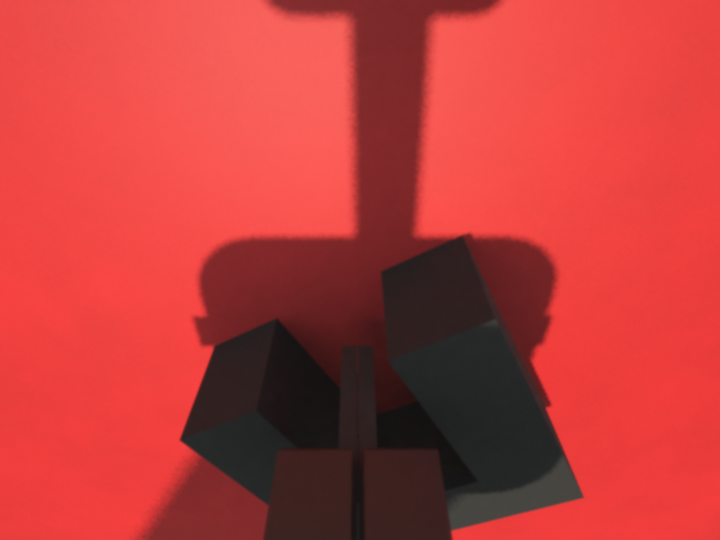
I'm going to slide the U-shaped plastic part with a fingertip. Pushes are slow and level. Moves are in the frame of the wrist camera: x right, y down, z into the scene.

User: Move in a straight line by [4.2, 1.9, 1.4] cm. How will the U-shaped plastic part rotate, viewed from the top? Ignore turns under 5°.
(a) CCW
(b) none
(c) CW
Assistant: c

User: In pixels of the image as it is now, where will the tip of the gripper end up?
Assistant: [501, 426]

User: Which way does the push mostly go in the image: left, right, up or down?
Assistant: right
